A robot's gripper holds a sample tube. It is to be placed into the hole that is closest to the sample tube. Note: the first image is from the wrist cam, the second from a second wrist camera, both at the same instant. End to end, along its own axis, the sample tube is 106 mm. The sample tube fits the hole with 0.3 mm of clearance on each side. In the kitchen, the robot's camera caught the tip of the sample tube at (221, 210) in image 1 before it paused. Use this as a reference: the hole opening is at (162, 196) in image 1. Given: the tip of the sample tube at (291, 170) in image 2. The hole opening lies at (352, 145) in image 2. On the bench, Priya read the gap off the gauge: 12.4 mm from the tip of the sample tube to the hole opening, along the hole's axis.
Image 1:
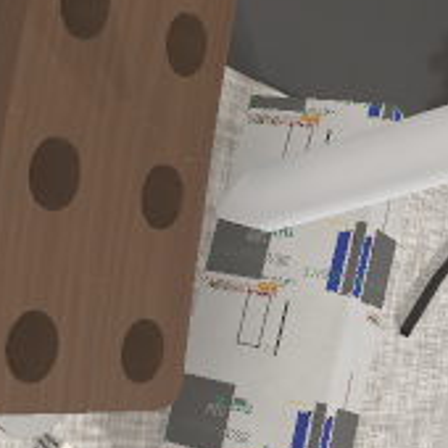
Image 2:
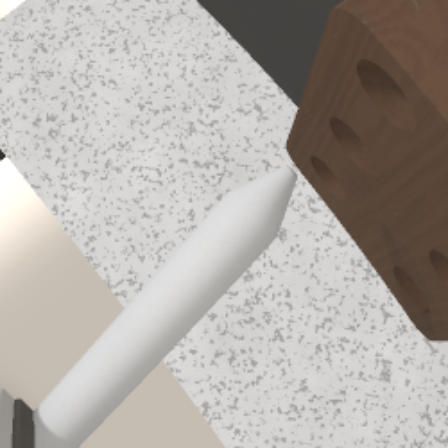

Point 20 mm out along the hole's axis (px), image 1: (245, 208)
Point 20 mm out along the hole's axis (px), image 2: (269, 209)
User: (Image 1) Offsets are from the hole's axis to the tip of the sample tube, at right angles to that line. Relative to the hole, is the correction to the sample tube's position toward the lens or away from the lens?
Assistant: Toward the lens
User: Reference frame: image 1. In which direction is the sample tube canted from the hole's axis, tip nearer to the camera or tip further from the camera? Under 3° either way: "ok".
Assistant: Further
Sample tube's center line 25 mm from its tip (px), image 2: (202, 269)
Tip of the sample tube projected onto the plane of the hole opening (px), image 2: (342, 131)
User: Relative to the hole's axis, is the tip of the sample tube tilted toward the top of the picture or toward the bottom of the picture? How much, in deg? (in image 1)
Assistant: Down, 17°
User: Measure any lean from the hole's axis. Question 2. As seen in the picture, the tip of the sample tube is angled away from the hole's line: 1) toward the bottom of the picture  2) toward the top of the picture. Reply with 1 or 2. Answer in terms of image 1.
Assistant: 1
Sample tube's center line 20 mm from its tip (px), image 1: (300, 187)
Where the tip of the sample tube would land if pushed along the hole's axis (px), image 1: (171, 203)
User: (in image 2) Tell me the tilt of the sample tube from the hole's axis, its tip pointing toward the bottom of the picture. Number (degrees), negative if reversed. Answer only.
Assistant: -10
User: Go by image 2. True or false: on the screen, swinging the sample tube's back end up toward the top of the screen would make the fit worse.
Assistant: False
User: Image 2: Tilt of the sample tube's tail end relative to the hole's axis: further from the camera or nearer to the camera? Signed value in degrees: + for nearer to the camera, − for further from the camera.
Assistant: -16
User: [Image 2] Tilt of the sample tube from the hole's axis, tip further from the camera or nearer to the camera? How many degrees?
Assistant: Nearer, 16°
